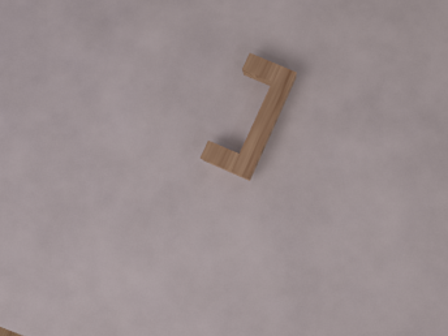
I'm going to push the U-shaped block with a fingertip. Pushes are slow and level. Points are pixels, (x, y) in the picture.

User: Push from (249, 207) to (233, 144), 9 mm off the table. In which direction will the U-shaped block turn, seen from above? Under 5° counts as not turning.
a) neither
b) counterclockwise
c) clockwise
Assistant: c
